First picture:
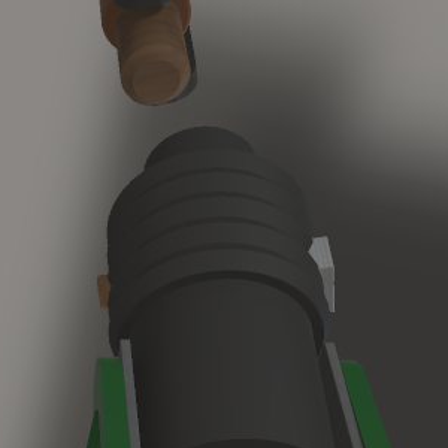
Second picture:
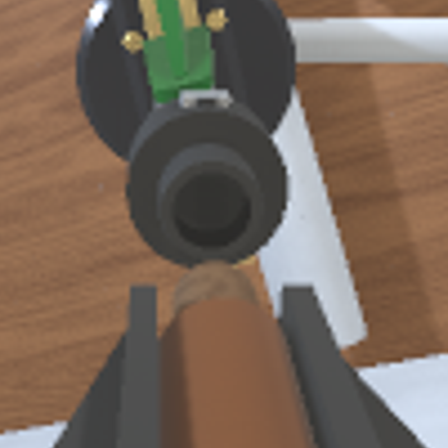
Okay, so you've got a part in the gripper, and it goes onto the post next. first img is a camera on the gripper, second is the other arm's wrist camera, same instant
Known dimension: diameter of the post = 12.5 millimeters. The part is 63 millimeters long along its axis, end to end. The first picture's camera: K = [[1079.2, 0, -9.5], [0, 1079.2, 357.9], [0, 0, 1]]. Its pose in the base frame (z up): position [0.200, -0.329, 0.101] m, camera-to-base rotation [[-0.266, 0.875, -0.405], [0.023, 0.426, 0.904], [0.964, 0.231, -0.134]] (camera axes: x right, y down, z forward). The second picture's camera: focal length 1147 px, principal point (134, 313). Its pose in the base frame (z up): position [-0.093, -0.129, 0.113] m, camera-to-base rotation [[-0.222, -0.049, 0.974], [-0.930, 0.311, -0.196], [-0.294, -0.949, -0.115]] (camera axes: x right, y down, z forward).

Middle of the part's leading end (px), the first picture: (200, 172)
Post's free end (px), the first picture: (156, 81)
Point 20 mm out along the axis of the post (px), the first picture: (167, 147)
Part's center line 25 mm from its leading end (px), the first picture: (212, 280)
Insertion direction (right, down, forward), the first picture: [0.02, -0.73, 0.69]
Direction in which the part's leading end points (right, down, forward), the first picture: [0.06, -0.74, 0.67]
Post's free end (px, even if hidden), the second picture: (213, 296)
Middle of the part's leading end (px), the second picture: (211, 210)
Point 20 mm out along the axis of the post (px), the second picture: (207, 253)
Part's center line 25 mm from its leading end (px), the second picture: (204, 179)
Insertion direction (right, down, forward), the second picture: [-0.01, 0.37, -0.93]
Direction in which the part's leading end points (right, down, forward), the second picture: [-0.01, 0.33, -0.94]
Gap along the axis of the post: 29 mm
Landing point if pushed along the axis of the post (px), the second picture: (221, 268)
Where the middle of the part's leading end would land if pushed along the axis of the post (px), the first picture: (180, 71)
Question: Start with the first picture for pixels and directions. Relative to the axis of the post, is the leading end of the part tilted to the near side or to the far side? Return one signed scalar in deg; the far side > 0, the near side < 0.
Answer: 0
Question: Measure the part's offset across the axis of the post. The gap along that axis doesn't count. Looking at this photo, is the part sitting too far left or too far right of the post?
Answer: It's sitting too far right.
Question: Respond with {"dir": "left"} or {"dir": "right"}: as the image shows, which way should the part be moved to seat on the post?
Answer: {"dir": "left"}
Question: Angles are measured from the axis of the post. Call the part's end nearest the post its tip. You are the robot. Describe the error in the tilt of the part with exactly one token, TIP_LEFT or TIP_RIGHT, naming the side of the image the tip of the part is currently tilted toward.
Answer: TIP_RIGHT
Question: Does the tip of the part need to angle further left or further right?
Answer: Further left
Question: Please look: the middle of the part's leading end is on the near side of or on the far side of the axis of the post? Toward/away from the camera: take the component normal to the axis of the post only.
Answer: Near side
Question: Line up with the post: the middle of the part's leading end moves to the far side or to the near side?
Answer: Far side
